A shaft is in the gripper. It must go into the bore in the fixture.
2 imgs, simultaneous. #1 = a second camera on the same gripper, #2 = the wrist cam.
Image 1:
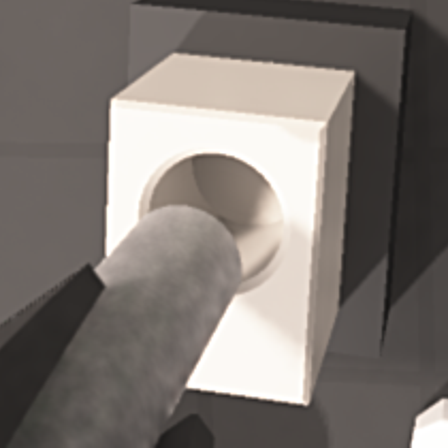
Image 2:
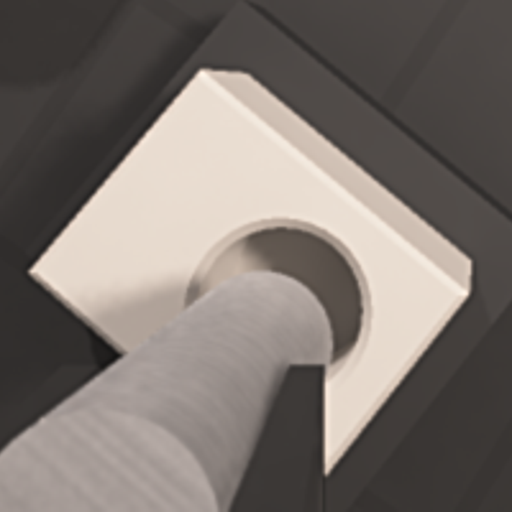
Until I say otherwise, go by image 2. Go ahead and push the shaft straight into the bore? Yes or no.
Yes. It's lined up and straight, so push it straight in.
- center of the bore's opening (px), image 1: [213, 222]
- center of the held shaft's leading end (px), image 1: [181, 264]
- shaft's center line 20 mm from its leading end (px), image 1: [139, 325]
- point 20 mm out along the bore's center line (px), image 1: [179, 271]
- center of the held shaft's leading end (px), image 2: [258, 347]
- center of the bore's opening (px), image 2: [277, 314]
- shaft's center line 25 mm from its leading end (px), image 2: [218, 393]
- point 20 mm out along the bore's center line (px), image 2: [252, 341]
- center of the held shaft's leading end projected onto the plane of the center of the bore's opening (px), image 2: [282, 319]
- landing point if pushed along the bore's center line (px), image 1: [214, 217]
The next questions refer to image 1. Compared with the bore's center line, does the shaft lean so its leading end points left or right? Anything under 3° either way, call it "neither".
neither
